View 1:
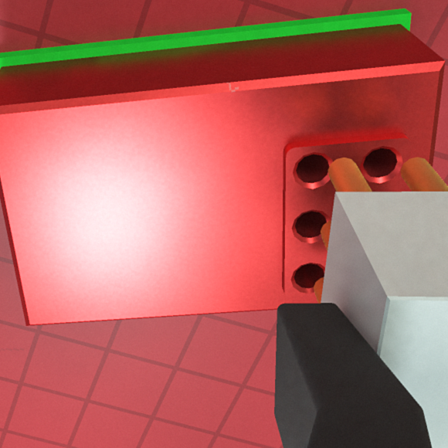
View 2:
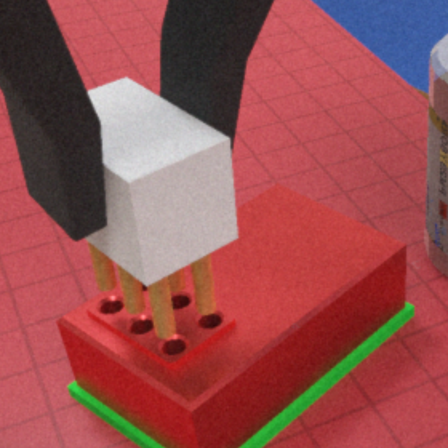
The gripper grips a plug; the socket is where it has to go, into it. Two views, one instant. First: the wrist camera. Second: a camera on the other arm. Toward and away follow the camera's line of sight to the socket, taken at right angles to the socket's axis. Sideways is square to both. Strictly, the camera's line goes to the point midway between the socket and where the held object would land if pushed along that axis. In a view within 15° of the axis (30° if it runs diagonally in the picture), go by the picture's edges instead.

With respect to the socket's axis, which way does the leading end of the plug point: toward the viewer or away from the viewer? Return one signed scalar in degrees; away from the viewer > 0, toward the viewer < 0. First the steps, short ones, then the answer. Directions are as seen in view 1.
Leading end at (368, 231)
30 mm back along its center line: (422, 333)
If it were straight, that would be at (428, 338)
The difference has a component of 7.0 px toward the viewer
At about 5.39 px/mm, that's 7.0 / 5.39 = 1.3 mm
Its tail end leans asin(1.3 / 30) = 2° that way, so its leading end points away from the viewer
Answer: +2

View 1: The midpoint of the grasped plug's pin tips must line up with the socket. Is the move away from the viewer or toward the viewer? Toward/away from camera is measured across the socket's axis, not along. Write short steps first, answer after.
View 1: leading end at (368, 231), socket at (344, 224)
View 2: leading end at (156, 296), socket at (160, 312)
Let g be the gap along the axis, d the offset away from view 1's camera, and s the offset to the right in view 1
s ≈ 3.2 mm
In view 1 it looks 2.9 mm out along the axis: 0.56 g + 0.83 d - 0.02 s = 2.9
In view 2 it looks -0.1 mm across the axis (right is positive): -0.85 d - 0.53 s = -0.1
Solving: g = 8.1 mm, d = -1.9 mm
Answer: away

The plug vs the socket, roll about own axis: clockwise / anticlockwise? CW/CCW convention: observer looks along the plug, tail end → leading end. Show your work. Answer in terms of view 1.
Across its leading end, its midline runs from (324, 231) to (413, 231)
Matched to the socket, that would run from (324, 234) to (413, 228)
So it's rolled about 5° clockwise
Answer: clockwise
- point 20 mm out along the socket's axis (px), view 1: (374, 284)
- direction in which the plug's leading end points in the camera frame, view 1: [0.09, -0.47, 0.88]
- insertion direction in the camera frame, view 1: [0.06, -0.49, 0.87]
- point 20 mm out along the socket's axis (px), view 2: (146, 250)
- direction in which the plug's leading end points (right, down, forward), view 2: [-0.06, 0.77, 0.64]
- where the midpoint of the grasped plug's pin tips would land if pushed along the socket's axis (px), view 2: (161, 321)
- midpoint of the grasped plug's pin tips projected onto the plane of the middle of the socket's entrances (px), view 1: (356, 209)

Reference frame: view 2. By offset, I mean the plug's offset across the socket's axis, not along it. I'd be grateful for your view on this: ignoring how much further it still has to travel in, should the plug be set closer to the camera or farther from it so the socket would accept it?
farther

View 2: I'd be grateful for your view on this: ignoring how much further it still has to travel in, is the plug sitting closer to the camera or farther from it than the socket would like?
closer

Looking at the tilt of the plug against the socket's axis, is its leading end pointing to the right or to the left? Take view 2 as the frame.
left

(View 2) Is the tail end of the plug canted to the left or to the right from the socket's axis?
right
